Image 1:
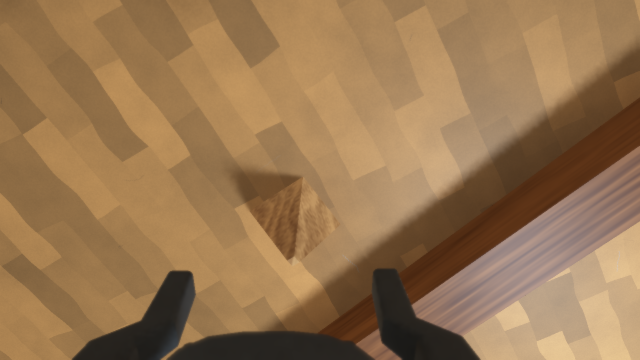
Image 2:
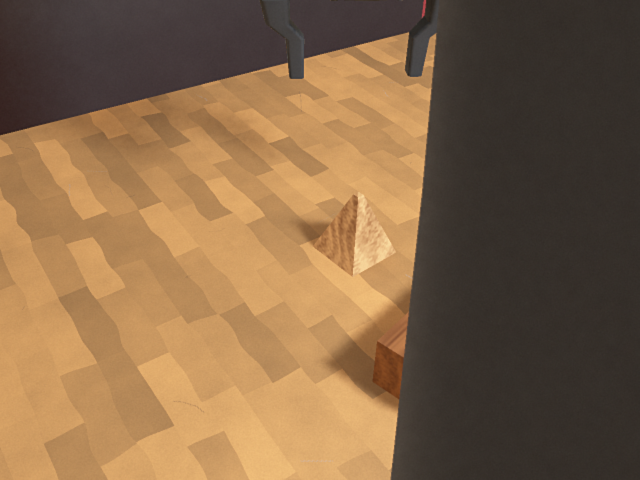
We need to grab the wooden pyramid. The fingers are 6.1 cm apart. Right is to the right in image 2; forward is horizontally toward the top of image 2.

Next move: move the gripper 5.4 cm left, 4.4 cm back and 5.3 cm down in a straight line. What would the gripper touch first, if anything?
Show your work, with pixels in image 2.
Path of the gripper's tip: (355, 73) to (260, 189)
Height above the table: 10.5 cm to 5.2 cm
Nothing is in the way.
Answer: Nothing
